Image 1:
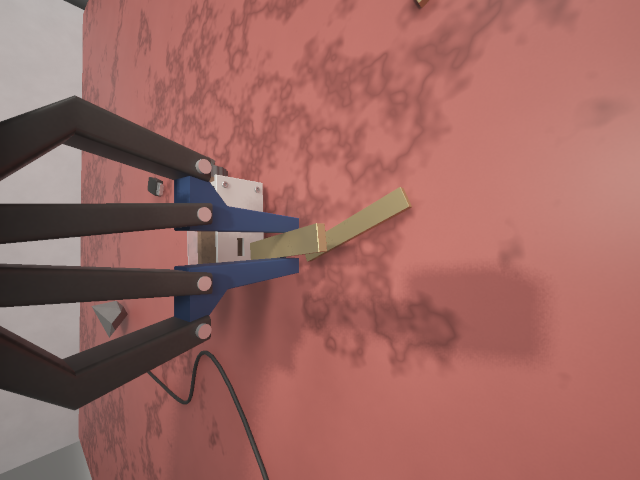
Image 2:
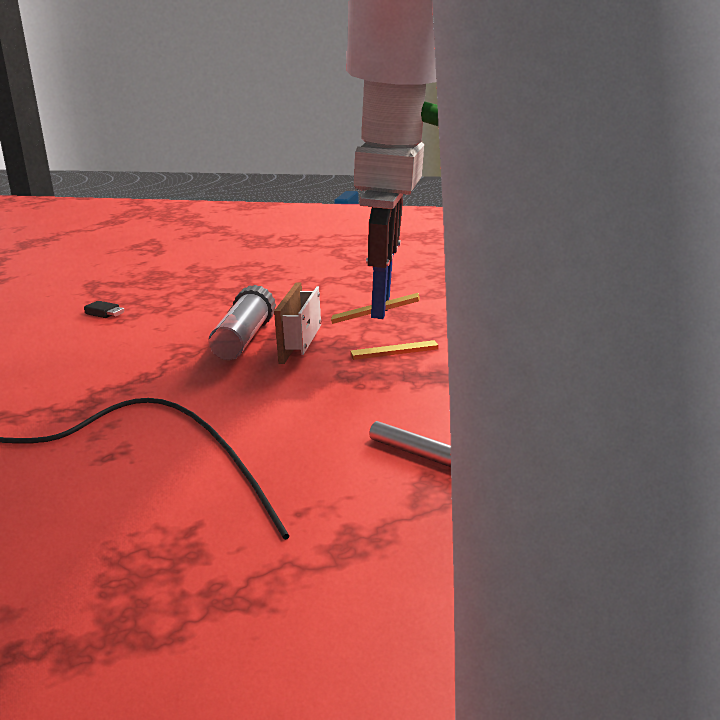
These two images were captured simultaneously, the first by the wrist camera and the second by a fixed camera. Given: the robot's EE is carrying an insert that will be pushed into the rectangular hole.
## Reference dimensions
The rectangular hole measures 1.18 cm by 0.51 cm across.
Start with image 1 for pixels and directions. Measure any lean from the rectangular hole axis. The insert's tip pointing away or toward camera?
away
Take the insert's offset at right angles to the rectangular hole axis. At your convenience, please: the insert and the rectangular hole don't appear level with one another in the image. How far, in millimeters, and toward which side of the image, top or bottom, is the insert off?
Toward the bottom, 3.2 mm
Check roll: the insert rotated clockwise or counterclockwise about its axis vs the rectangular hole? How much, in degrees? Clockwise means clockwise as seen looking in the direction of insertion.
0°
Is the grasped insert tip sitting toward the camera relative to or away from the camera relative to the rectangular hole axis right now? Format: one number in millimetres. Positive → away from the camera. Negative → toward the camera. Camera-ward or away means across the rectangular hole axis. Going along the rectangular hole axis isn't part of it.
-5.0
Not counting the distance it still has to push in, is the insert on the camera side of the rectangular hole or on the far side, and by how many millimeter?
On the camera side, 5.0 mm.
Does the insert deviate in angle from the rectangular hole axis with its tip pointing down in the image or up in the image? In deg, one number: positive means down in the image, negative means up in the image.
+5
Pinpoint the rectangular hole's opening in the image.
(240, 246)
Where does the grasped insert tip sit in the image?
(253, 252)
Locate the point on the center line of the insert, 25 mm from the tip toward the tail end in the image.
(270, 248)
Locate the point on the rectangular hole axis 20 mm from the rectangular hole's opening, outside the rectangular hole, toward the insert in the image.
(259, 246)
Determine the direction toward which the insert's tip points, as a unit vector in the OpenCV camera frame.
[-0.54, 0.12, 0.83]
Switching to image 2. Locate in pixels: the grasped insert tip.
(332, 319)
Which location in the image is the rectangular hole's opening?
(308, 323)
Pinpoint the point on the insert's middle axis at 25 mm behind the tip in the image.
(362, 311)
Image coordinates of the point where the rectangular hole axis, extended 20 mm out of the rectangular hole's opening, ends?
(332, 324)
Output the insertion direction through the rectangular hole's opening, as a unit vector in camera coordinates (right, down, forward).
[-0.98, -0.03, 0.17]
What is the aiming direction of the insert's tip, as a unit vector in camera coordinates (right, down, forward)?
[-0.95, 0.24, 0.19]
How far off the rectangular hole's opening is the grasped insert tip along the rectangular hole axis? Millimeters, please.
20.7 mm
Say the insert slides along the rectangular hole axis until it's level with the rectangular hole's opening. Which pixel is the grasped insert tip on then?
(306, 318)
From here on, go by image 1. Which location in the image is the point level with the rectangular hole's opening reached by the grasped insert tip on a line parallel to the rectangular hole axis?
(233, 251)
